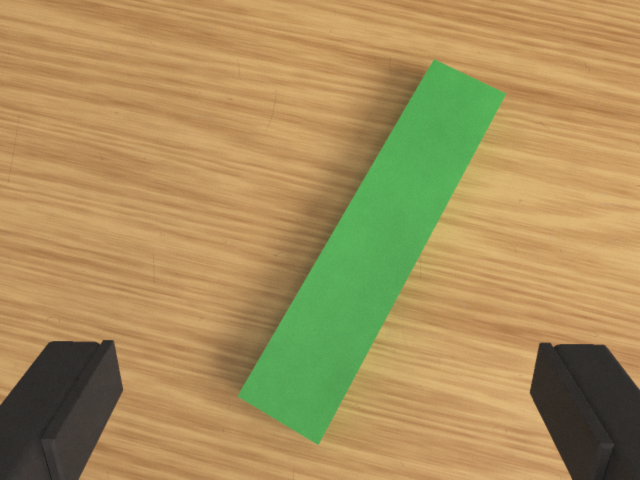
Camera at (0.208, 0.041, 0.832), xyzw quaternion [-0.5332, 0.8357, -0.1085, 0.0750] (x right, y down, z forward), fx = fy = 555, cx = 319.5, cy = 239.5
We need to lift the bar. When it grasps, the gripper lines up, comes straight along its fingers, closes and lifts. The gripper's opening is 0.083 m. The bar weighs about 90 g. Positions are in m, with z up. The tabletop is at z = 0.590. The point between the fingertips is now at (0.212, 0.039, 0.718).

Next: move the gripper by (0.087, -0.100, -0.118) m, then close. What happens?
It swings in the fingers, since they grip too far from its center of mass.
